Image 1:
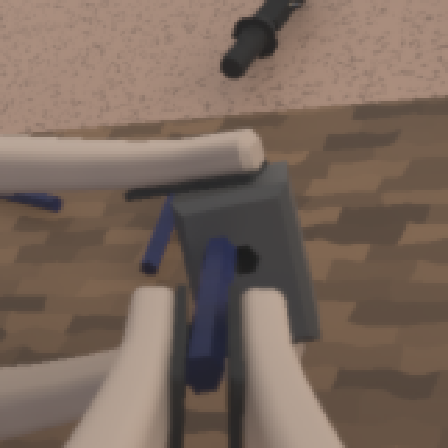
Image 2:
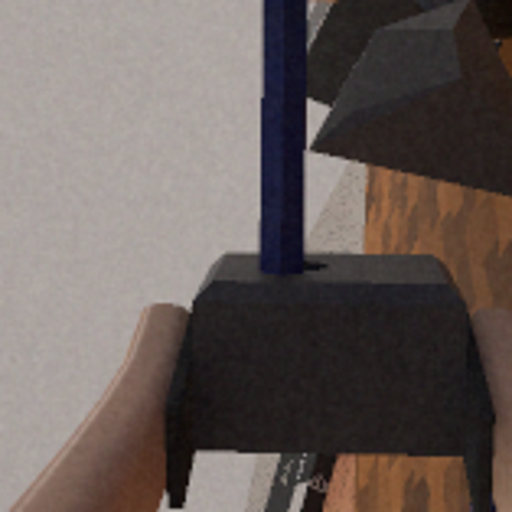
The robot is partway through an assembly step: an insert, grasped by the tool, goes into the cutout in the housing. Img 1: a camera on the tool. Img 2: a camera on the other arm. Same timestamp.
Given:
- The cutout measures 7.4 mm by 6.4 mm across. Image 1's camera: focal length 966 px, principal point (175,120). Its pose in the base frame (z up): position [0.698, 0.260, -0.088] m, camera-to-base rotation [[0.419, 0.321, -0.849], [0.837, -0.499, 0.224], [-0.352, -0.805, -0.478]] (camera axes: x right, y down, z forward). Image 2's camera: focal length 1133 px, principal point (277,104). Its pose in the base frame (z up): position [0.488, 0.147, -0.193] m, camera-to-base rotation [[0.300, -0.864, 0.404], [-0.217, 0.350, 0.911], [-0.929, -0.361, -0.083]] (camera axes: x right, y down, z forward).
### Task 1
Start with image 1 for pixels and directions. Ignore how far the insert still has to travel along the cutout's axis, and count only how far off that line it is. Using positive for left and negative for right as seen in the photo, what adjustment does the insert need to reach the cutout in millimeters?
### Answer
-5.4 mm

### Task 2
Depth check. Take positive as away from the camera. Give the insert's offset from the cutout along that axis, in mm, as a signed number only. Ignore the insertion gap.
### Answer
-1.3

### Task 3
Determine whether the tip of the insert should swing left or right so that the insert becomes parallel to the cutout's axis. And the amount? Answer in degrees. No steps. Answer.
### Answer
right, 1 deg

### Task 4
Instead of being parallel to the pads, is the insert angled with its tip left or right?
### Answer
right
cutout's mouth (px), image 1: (243,260)
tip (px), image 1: (220,250)
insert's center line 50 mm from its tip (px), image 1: (206,345)
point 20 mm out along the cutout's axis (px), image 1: (239,292)
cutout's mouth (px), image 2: (305,266)
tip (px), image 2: (281,270)
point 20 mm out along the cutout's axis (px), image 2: (305,128)
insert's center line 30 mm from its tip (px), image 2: (284,58)
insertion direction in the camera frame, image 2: [0.00, 1.00, 0.05]
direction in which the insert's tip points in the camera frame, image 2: [-0.01, 1.00, 0.04]
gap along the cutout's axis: 0.2 mm
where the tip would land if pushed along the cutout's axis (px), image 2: (281,272)
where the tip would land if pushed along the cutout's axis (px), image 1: (220,250)

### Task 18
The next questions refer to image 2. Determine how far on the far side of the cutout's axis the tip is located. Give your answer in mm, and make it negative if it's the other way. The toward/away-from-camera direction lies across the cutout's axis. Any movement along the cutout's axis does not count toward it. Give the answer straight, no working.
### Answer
-4.4
